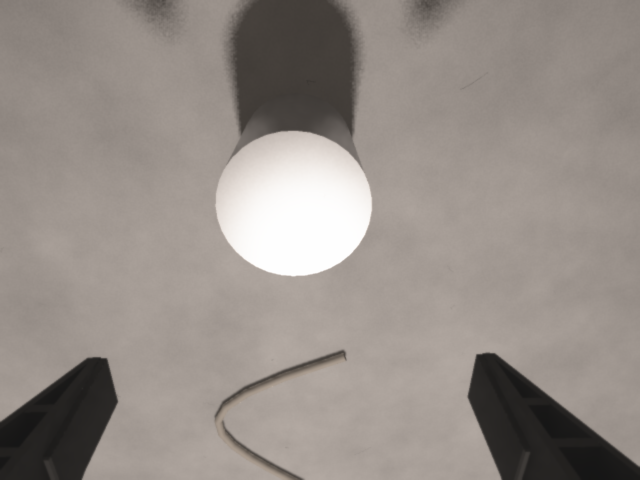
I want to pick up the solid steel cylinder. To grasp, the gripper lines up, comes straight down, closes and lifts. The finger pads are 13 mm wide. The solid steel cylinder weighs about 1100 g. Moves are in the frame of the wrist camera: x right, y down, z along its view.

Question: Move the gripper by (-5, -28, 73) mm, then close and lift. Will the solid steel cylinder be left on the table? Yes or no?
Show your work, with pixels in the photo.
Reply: Open fingertips: (184, 249) and (397, 248)
Their height above the table: 48 mm
Way in: clear.
The fingers overlap it by 22 mm from their tips.
They meet a corner or a slope.
That's too steep for friction to hold.
Answer: Yes
